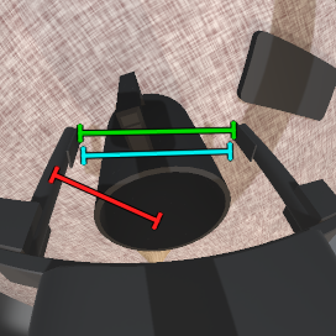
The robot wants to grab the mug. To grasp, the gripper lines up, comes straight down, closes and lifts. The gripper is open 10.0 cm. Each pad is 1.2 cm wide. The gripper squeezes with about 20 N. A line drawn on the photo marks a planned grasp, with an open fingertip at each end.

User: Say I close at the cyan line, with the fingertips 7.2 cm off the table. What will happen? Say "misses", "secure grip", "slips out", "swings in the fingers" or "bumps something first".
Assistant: secure grip
